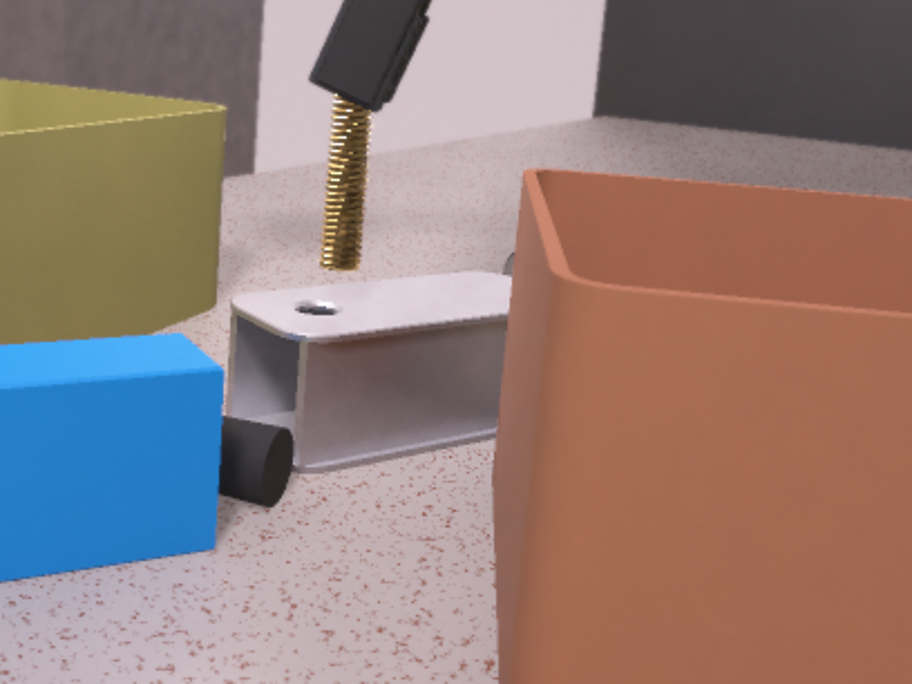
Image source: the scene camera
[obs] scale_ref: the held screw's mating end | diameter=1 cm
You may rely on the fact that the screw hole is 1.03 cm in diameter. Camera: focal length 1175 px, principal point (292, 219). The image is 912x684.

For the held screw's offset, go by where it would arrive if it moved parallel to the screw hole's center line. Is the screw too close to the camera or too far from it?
Too far
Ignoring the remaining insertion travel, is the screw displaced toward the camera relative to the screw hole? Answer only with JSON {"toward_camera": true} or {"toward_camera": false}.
{"toward_camera": false}
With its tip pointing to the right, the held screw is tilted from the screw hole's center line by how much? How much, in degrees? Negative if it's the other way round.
0
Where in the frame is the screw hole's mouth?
(317, 307)
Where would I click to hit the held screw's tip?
(339, 267)
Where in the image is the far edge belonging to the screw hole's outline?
(317, 302)
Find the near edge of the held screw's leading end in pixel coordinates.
(339, 271)
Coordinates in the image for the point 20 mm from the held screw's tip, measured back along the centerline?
(346, 182)
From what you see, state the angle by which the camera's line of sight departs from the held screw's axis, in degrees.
77
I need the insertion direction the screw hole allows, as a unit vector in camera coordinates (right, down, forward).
[-0.06, 0.98, 0.19]
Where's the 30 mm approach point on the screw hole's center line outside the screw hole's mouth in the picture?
(325, 180)
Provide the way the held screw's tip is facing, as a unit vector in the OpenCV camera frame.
[-0.07, 0.98, 0.19]
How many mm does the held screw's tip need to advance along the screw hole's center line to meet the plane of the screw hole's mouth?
9.2 mm
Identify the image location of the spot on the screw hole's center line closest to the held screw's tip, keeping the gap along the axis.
(319, 269)
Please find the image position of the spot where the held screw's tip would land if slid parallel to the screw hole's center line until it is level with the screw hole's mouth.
(336, 305)
